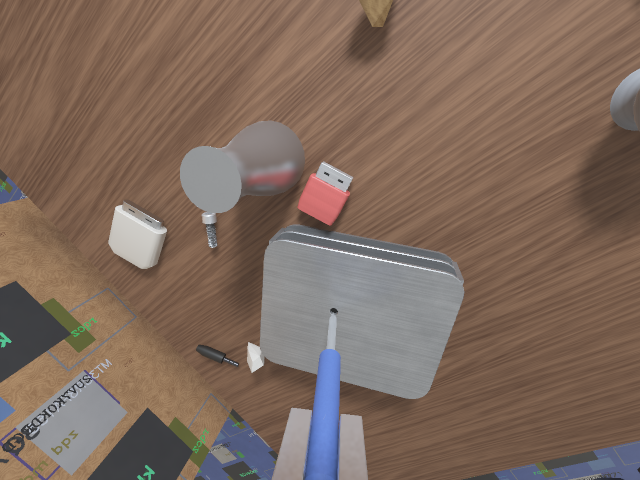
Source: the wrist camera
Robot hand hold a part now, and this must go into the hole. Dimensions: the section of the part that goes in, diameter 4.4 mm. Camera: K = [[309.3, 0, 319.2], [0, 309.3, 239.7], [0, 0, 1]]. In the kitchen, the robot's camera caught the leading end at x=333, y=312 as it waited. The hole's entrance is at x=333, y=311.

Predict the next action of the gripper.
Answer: Swing the part's tail end 7.2° to the left and 3.2° away from the viewer, pivoting on its leading end. Then push it straight in.
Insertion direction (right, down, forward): [0.22, -0.37, 0.90]
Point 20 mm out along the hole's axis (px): x=327, y=332
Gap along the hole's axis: 1.2 mm
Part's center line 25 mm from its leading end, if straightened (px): x=325, y=340
